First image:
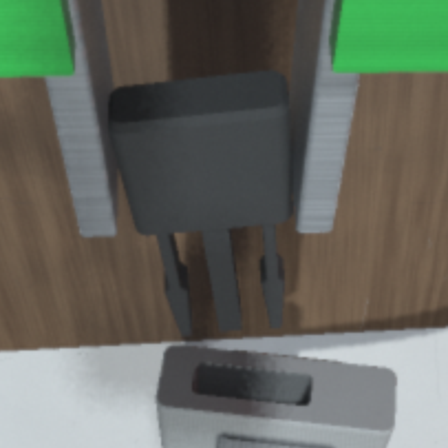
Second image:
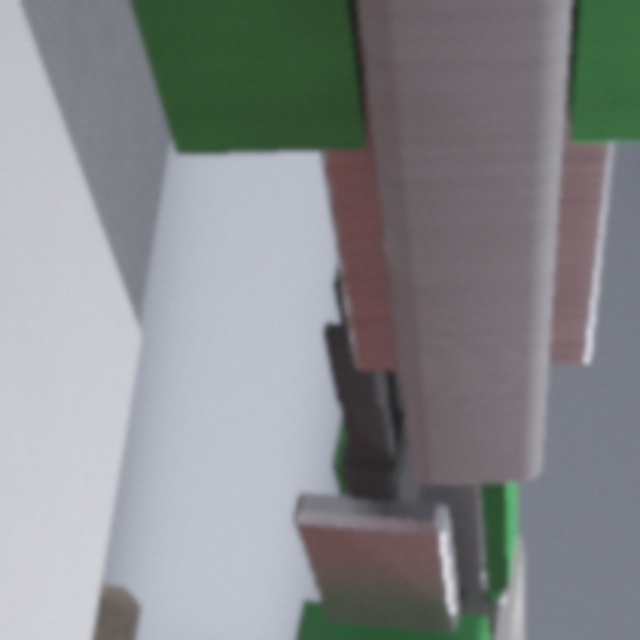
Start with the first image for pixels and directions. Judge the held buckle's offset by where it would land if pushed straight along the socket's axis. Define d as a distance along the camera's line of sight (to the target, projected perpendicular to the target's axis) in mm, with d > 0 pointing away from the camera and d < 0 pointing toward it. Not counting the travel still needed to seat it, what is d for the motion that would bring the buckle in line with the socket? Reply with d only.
-14

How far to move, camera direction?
14 mm toward the camera.

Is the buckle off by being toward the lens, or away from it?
Away from the lens, 14 mm.

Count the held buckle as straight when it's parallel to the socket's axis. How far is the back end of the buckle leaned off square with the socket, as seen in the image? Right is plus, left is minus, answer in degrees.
-6°

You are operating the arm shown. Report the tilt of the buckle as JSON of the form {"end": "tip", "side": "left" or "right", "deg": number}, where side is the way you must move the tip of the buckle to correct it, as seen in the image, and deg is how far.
{"end": "tip", "side": "left", "deg": 6}

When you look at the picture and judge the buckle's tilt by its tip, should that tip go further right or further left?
The tip should go further left.

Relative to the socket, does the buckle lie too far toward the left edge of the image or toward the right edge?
It lies too far toward the left edge.

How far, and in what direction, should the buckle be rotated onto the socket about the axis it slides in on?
9 degrees clockwise

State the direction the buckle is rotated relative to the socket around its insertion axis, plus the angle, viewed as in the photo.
counterclockwise, 9°

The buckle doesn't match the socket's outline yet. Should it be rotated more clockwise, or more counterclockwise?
It should be rotated more clockwise.
